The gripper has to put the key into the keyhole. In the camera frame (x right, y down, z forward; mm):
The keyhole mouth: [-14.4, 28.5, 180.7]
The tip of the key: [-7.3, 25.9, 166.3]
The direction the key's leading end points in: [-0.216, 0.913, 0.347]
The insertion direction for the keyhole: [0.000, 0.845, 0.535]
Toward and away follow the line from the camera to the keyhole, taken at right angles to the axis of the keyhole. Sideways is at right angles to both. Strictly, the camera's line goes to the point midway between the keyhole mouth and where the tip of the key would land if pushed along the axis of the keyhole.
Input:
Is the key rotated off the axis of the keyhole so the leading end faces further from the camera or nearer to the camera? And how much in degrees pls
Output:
Nearer, 10°
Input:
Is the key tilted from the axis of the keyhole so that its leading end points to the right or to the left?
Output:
Left
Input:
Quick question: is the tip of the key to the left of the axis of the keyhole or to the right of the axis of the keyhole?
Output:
Right
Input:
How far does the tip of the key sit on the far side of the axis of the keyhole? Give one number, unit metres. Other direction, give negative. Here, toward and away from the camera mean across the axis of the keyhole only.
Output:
-0.011
